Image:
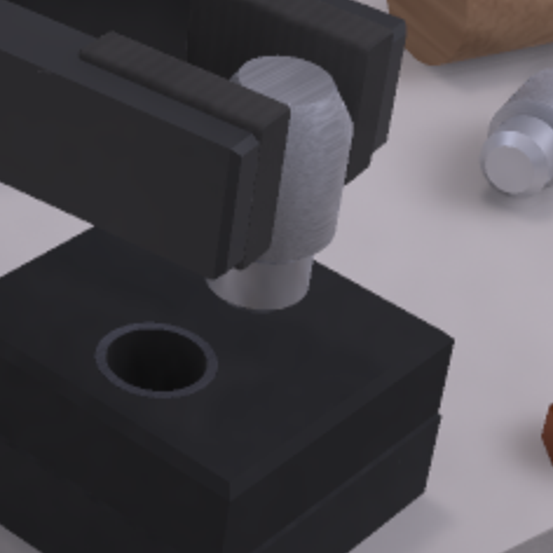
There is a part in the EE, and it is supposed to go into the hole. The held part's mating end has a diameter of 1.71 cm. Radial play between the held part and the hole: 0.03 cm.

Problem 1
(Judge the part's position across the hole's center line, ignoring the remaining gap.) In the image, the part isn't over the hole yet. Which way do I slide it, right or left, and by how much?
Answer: Left, 14.8 mm

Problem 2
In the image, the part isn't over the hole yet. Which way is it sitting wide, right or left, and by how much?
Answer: Right, 14.8 mm

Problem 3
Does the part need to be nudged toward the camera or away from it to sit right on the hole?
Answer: Away from it

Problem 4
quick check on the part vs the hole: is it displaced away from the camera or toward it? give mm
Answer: toward the camera, 7.5 mm
